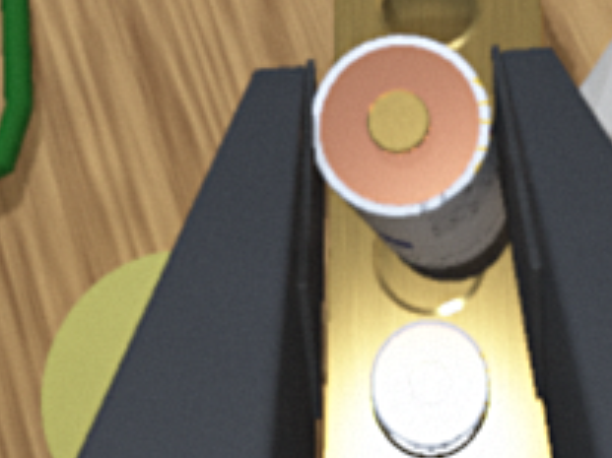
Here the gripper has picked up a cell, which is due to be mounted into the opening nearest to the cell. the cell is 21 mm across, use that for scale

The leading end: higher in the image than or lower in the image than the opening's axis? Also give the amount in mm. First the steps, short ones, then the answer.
Leading end at (449, 215), opening at (429, 255)
Gap along the axis ≈ 79.4 mm
Pushed straight in, it lands at (445, 275)
Its miss has a component of 20.4 px down in the image
Scale that way ≈ 4.82 px/mm
Offset = 20.4 / 4.82 = 4.2 mm
=> lower, 4.2 mm
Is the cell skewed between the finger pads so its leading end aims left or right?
right
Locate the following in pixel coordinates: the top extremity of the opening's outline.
(429, 203)
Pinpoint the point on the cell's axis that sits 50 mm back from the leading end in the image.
(417, 156)
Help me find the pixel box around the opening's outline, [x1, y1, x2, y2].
[379, 204, 480, 307]
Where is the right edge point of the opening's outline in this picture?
(480, 255)
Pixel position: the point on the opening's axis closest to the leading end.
(429, 189)
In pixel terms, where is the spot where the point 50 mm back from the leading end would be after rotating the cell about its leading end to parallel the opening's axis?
(454, 153)
